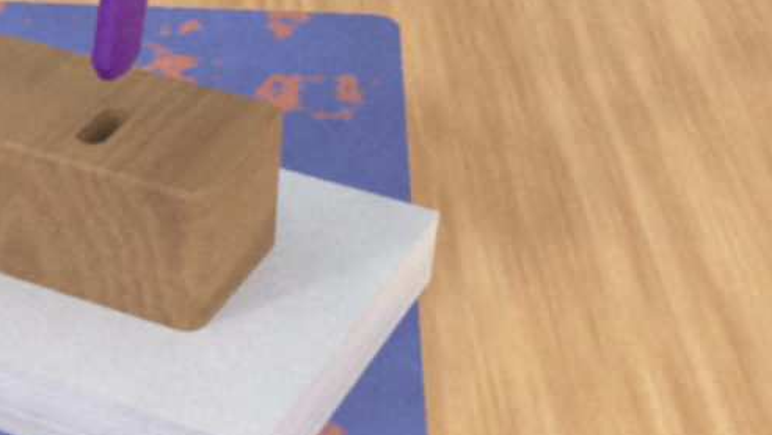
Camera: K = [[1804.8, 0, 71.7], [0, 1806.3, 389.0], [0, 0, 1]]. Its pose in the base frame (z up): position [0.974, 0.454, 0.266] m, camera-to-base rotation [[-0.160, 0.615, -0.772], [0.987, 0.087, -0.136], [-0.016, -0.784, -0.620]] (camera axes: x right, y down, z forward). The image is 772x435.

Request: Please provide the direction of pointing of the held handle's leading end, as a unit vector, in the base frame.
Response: [0.13, -0.12, -0.98]
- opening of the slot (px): [103, 126]
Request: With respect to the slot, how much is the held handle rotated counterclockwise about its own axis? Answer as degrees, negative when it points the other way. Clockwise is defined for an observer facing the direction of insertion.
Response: -1
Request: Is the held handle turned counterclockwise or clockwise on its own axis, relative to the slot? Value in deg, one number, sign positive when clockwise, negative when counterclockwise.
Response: 1
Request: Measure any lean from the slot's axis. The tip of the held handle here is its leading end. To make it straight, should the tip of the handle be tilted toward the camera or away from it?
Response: The tip should be tilted 6° away from the camera.
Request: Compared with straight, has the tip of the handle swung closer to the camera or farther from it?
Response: closer
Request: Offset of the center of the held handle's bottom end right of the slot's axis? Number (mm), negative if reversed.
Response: 2.3
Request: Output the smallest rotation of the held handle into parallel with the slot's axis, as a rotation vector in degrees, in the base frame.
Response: [7, 8, 0]
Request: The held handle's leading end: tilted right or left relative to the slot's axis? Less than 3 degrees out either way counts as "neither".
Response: left
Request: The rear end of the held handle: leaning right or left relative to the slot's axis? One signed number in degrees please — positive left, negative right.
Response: -8
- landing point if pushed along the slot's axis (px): [113, 117]
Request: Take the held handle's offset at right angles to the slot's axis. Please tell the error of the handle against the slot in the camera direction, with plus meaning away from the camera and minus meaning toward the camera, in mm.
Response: +4.0 mm
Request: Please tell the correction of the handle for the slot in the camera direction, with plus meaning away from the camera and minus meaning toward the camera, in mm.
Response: -4.0 mm
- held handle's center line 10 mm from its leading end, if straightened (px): [112, 34]
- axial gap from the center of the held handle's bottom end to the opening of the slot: 11.1 mm
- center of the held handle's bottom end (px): [112, 74]
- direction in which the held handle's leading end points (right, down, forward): [-0.12, 0.84, 0.53]
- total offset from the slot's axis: 4.6 mm
